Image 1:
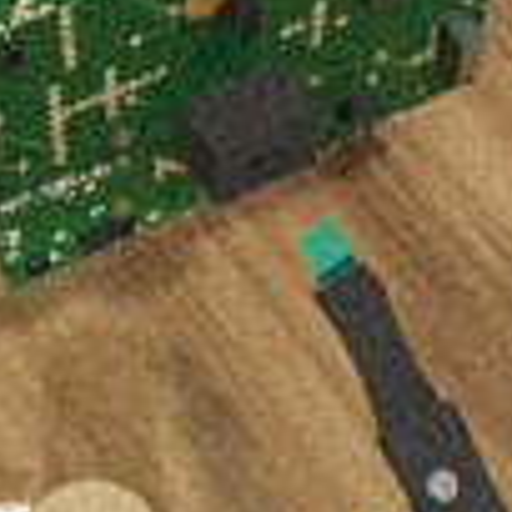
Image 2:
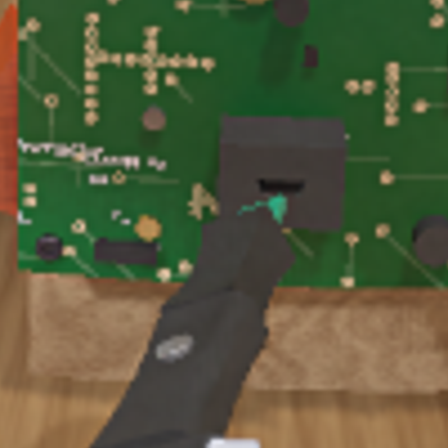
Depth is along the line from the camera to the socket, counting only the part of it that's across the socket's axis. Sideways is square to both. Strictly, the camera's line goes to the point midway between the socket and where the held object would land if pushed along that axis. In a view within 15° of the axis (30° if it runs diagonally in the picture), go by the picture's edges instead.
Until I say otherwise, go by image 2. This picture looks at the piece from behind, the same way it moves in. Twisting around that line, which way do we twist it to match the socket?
Clockwise.
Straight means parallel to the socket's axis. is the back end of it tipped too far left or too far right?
left
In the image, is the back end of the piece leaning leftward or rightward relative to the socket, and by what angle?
Leftward, 9°
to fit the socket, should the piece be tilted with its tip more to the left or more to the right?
left
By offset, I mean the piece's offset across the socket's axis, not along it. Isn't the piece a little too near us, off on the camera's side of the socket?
Yes
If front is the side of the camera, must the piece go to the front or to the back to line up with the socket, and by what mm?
To the back, 5.0 mm.
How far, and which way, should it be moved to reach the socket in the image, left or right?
2.5 mm right
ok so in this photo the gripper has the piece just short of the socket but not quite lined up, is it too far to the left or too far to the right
too far to the left
